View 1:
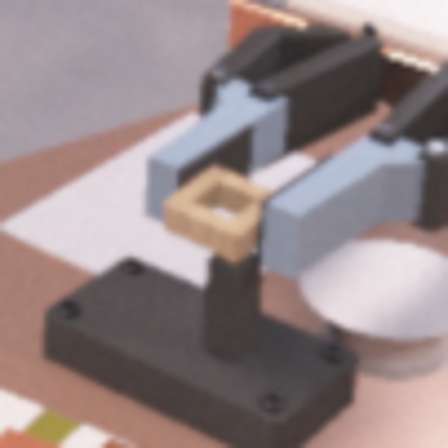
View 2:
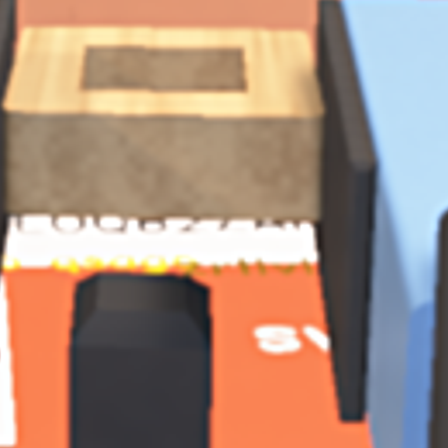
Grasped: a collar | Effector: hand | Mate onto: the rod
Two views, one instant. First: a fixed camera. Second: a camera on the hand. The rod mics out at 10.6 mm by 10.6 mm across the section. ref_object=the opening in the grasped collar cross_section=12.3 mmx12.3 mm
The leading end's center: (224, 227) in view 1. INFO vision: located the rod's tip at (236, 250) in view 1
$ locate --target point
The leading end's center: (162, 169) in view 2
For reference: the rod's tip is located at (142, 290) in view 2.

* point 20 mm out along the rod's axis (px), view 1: (241, 180)
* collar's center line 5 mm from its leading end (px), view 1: (225, 210)
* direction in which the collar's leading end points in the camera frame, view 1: [0.01, 0.92, 0.39]
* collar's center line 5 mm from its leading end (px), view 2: (163, 106)
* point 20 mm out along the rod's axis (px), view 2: (147, 38)
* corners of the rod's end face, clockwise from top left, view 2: (99, 270), (186, 273), (187, 312), (96, 309)
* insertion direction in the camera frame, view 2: [0.00, 0.97, 0.25]
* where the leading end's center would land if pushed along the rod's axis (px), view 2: (160, 267)
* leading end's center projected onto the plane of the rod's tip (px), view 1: (222, 255)
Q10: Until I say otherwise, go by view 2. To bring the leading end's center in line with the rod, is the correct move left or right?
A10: left
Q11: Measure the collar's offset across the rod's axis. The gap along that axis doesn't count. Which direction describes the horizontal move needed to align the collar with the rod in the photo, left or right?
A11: Left
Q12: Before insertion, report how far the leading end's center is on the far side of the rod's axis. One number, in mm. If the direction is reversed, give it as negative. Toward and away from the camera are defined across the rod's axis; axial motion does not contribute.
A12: 4.2
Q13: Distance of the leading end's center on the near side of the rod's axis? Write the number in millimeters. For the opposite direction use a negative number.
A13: -4.2
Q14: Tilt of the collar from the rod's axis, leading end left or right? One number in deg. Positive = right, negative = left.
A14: 1
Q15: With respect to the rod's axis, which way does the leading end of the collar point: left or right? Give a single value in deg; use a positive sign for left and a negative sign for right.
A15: -1
